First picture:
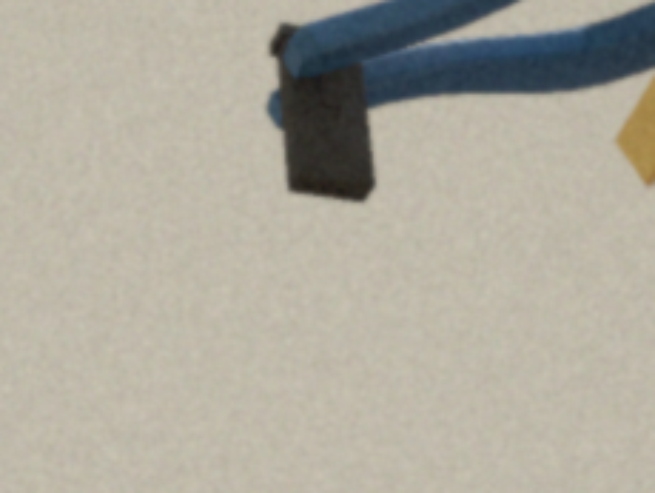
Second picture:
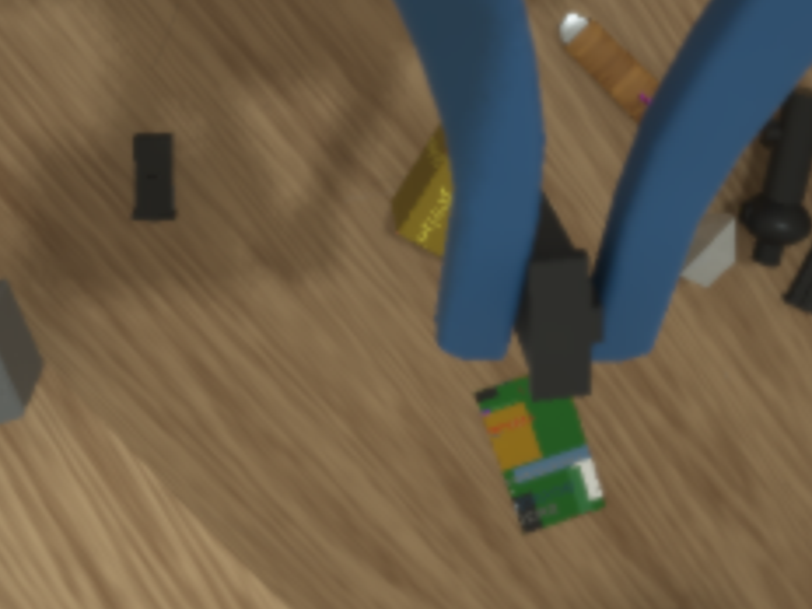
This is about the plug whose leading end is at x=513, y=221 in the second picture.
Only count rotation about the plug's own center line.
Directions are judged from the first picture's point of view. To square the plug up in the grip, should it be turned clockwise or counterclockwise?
counterclockwise
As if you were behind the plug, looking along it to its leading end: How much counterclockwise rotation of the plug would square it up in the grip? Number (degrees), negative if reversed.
-7
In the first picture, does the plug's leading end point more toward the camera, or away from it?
toward
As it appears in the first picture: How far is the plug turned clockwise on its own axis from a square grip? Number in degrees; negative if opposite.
+7
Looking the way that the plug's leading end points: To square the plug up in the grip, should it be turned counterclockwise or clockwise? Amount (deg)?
7° clockwise
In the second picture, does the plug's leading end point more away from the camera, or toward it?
away
